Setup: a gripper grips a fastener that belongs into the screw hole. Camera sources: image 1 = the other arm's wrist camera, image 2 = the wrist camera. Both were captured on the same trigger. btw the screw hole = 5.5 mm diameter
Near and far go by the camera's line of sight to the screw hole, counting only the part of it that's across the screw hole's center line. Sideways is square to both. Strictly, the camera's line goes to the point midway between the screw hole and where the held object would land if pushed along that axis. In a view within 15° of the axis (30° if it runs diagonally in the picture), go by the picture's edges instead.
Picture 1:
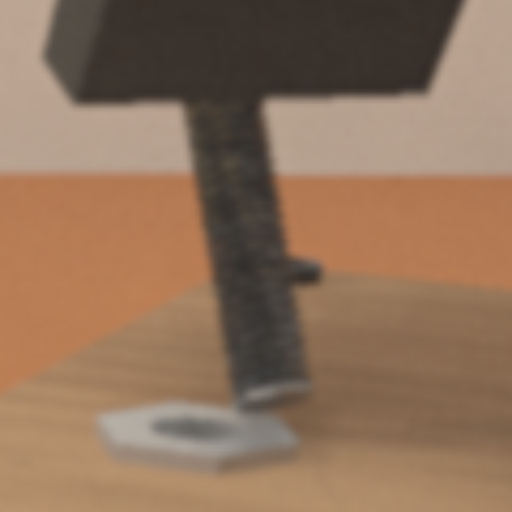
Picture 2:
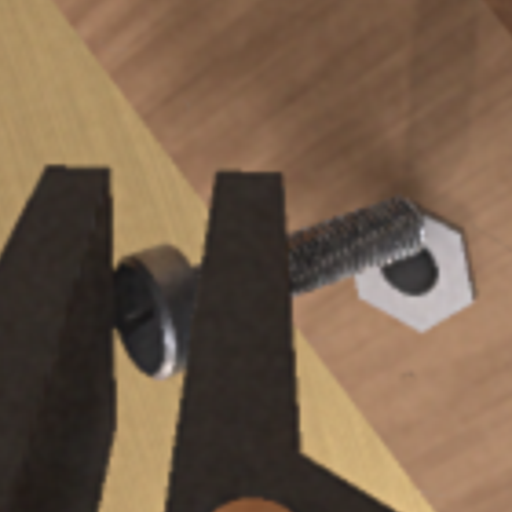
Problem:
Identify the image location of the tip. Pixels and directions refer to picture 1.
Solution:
[274, 402]

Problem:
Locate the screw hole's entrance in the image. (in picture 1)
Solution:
[197, 428]

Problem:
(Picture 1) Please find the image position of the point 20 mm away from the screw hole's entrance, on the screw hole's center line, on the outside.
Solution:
[225, 61]

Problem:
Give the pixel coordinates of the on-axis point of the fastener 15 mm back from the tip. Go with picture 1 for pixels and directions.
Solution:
[230, 146]

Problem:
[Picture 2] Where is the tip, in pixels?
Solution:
[407, 223]

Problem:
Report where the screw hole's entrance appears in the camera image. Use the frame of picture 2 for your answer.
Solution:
[408, 266]

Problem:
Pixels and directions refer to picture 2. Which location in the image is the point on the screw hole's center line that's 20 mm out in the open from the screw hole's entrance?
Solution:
[312, 391]

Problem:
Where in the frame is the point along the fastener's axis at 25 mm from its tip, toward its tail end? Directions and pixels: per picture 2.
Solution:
[151, 314]

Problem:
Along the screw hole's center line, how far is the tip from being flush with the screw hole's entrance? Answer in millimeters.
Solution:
1 mm

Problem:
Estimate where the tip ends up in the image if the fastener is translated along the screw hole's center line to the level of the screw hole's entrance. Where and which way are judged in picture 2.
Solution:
[413, 217]

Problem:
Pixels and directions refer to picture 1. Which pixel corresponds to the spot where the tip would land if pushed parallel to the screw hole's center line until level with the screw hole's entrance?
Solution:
[272, 424]

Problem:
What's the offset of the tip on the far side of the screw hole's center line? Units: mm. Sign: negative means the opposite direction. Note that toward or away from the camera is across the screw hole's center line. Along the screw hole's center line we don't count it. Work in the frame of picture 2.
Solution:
-4

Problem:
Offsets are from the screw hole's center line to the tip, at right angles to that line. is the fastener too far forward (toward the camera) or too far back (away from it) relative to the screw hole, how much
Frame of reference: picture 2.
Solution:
too far forward, 4 mm

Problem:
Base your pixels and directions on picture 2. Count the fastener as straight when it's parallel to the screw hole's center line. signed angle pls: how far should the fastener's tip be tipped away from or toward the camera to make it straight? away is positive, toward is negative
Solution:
+16.4°

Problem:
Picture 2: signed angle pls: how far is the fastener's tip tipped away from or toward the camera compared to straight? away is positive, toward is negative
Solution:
-16.4°

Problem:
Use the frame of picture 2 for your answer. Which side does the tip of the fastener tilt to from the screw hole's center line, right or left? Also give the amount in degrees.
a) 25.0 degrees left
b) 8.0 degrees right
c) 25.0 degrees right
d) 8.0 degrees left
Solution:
c

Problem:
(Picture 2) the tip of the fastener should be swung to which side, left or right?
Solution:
left

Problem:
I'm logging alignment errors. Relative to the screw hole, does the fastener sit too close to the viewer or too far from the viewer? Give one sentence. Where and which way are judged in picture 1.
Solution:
It sits too far from the viewer.

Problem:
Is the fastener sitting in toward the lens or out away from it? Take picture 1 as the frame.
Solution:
out
